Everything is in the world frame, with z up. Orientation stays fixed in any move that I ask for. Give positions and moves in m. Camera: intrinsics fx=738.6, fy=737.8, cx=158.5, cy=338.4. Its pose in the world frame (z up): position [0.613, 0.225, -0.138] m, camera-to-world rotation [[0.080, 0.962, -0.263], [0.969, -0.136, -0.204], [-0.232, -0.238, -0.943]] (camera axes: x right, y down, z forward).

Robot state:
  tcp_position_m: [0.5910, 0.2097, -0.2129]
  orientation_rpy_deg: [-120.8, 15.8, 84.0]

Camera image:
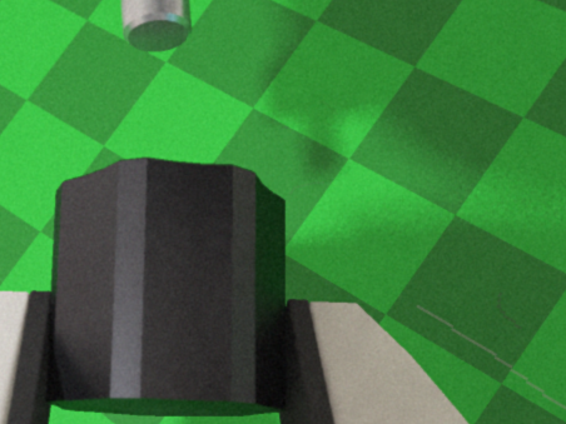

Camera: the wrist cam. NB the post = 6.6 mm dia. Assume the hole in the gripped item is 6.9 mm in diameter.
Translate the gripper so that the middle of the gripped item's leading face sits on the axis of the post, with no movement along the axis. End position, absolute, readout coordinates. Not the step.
[0.5924, 0.2117, -0.2027]
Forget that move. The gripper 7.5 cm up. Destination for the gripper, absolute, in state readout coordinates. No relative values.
[0.5910, 0.2097, -0.1379]
